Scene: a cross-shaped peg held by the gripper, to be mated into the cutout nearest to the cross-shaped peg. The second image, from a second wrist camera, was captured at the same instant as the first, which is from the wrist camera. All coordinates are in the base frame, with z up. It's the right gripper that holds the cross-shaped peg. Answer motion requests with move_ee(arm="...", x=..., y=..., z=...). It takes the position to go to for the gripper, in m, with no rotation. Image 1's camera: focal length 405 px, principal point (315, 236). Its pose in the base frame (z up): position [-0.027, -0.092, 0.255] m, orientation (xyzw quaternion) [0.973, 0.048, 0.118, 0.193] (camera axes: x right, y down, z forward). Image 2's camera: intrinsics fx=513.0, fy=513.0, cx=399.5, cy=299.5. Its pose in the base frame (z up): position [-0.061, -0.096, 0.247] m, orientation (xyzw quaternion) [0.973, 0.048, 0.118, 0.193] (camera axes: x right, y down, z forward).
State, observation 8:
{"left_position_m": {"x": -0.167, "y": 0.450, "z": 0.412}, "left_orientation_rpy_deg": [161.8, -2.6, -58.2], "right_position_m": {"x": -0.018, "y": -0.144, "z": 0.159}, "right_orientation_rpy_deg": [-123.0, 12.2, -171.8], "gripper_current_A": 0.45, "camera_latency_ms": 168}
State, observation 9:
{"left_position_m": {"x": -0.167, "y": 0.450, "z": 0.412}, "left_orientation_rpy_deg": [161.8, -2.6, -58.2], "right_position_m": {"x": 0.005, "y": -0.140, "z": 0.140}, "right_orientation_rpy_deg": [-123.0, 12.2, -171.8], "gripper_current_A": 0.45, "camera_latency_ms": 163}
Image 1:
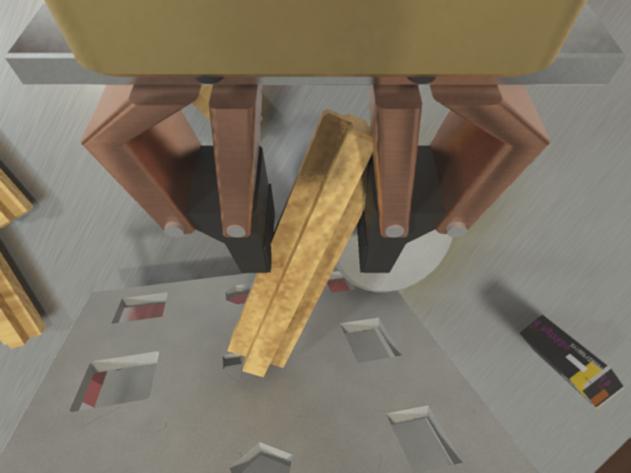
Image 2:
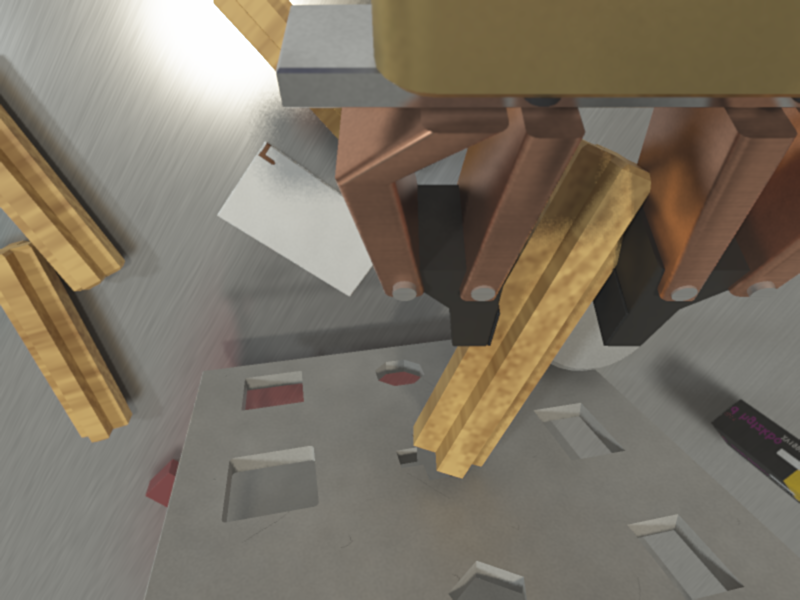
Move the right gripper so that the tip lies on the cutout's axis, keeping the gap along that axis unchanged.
move_ee(arm="right", x=0.003, y=-0.140, z=0.134)
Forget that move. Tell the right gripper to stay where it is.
move_ee(arm="right", x=0.005, y=-0.140, z=0.140)
